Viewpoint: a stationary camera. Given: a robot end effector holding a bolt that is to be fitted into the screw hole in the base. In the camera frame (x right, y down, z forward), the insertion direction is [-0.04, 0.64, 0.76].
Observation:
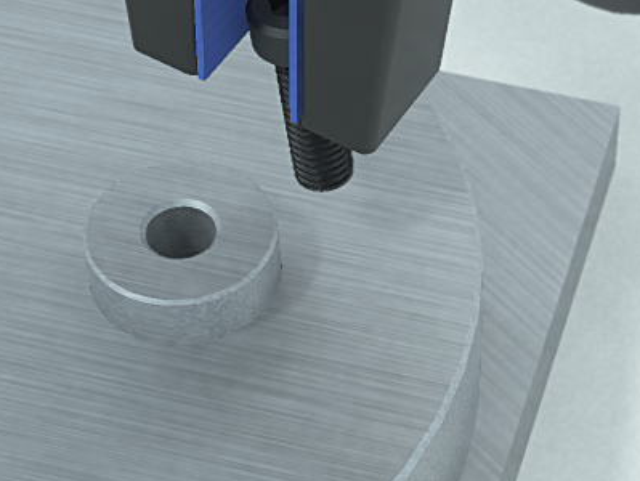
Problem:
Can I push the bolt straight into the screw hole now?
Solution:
No. Swing the bolt's tail end 4.4 degrees right and 3.3 degrees toward the camera, pivoting on its bottom. Move the bolt 14.4 mm left and 3.2 mm toward the camera. Then push it straight in.

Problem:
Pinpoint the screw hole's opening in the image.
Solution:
(180, 228)

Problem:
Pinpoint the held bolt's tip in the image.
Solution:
(324, 172)

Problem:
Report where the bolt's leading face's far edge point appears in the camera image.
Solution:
(322, 152)

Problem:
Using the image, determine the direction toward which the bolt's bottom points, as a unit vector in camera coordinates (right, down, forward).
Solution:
[0.05, 0.68, 0.73]

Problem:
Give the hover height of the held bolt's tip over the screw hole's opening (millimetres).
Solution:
2.8 mm

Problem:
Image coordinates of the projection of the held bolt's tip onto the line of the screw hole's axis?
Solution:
(177, 209)

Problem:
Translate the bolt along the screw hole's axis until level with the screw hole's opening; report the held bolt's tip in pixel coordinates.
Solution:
(325, 191)

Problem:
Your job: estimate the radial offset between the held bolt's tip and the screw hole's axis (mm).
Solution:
14.8 mm
